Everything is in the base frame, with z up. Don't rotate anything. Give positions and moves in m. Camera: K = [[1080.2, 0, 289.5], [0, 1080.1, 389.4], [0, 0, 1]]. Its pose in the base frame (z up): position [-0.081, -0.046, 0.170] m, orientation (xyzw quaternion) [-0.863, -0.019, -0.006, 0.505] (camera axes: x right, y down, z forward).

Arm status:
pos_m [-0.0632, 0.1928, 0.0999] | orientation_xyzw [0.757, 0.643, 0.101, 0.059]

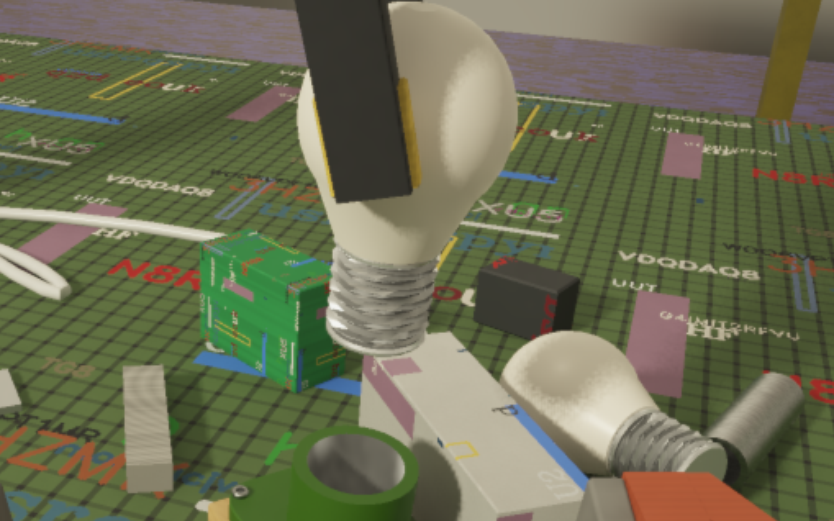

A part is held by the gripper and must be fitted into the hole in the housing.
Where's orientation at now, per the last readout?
[0.757, 0.643, 0.101, 0.059]
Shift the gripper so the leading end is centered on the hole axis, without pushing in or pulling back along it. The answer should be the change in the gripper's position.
[-0.0001, -0.0002, 0.0000]
